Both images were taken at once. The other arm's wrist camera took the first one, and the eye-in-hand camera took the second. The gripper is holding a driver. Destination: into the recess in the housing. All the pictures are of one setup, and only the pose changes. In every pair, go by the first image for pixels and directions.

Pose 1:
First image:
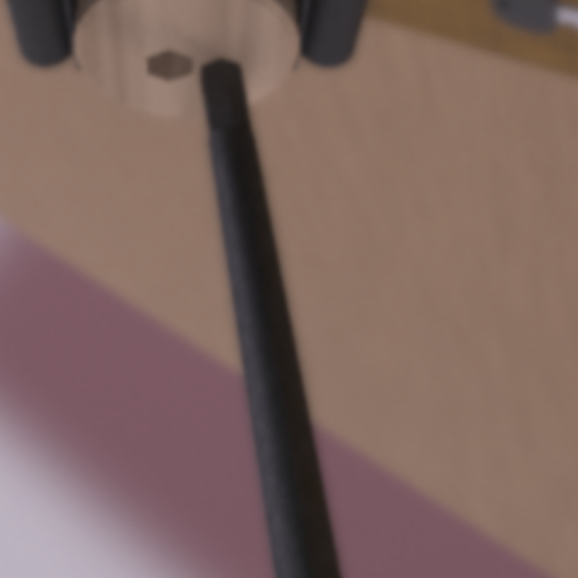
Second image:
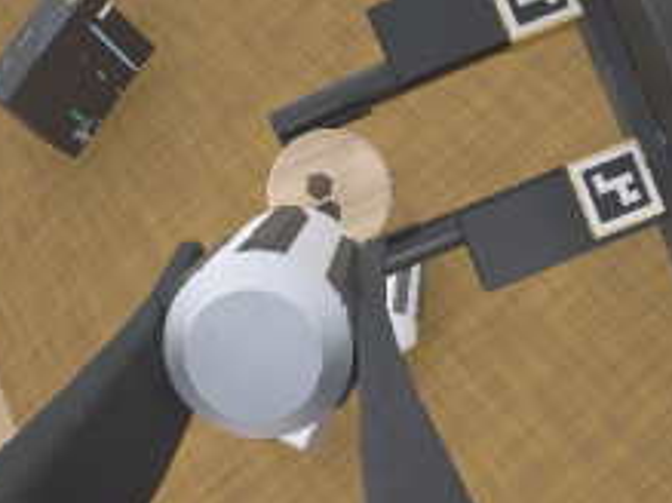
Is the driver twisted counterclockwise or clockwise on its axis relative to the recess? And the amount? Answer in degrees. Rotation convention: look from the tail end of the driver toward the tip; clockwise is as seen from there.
2° clockwise

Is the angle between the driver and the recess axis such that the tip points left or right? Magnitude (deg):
7° left

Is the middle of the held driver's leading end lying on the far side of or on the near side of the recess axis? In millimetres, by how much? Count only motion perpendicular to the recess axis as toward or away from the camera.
0.3 mm to the far side

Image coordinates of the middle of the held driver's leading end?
(219, 69)

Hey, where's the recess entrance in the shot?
(169, 66)

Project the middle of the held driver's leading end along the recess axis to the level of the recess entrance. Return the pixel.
(219, 67)

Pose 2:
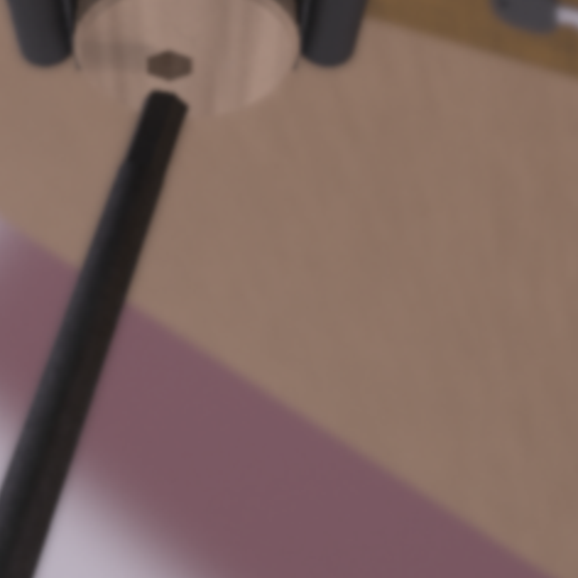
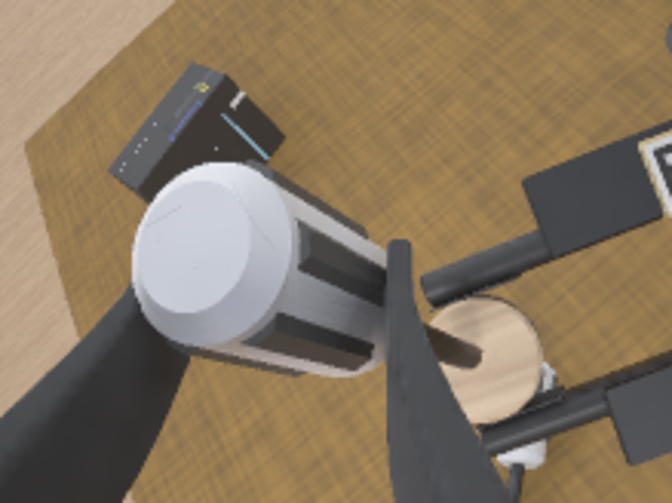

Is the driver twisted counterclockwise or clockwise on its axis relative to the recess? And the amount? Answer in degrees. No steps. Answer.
22° clockwise

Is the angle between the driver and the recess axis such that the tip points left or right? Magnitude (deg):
16° right

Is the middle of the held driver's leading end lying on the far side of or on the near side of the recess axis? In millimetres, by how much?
0.2 mm to the near side

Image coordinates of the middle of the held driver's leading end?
(167, 100)

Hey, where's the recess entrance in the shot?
(169, 66)

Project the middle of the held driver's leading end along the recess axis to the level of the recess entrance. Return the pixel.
(168, 64)

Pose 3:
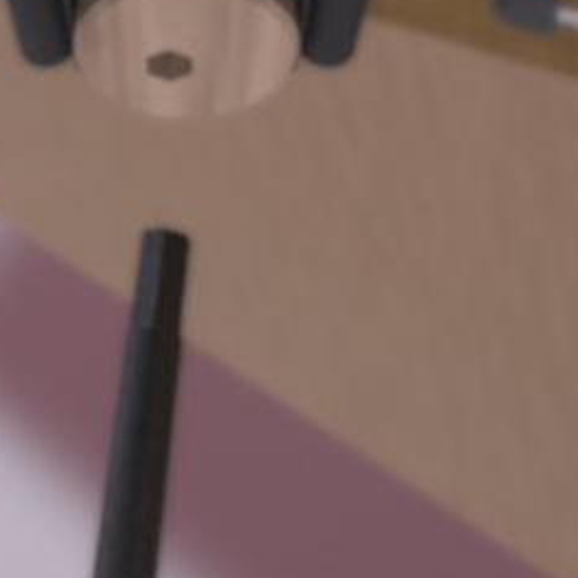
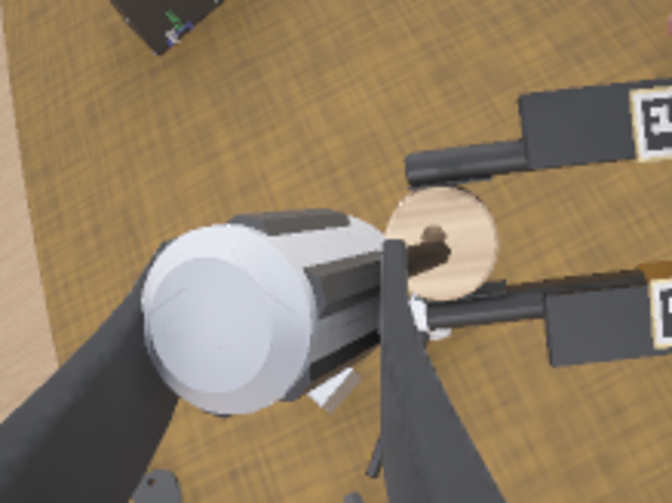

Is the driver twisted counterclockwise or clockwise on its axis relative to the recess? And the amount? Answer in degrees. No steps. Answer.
3° counterclockwise

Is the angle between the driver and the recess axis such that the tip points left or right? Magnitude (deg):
6° right

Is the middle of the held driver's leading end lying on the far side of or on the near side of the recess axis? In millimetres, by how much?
1.4 mm to the near side

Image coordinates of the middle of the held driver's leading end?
(167, 234)

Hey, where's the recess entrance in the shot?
(169, 66)

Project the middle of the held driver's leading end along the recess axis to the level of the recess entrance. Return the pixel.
(169, 58)
